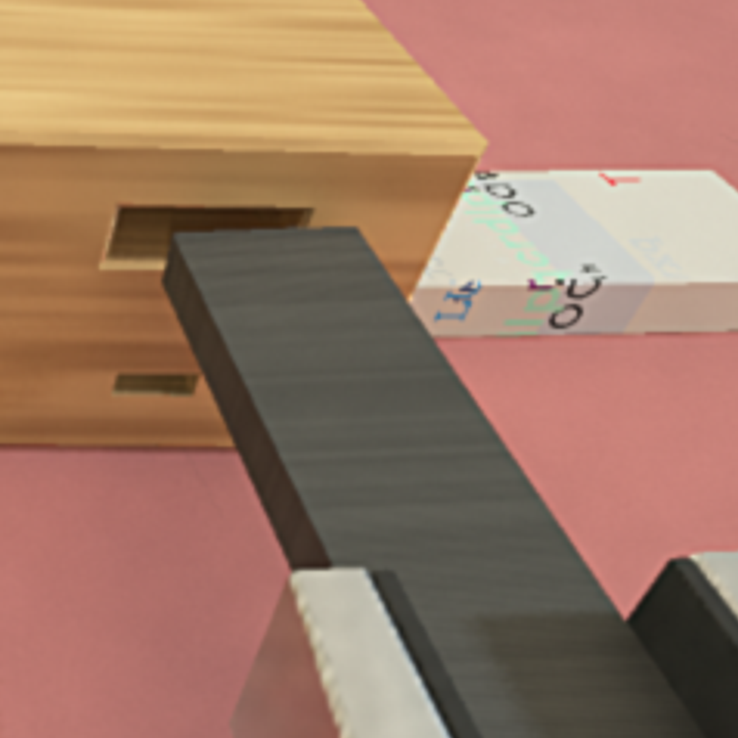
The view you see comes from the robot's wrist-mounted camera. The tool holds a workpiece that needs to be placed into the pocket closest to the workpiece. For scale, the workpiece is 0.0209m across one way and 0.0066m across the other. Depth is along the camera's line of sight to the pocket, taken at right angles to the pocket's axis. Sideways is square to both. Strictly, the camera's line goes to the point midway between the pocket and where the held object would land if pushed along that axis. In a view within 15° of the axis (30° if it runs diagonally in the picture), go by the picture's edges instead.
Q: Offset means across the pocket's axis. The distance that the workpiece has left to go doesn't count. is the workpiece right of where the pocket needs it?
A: yes

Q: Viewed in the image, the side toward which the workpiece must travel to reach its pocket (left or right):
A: Left

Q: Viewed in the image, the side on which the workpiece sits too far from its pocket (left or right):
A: Right

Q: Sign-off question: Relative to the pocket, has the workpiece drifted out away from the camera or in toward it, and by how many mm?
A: Out away from the camera, 3.4 mm

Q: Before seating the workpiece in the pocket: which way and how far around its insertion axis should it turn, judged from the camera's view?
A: clockwise 4°
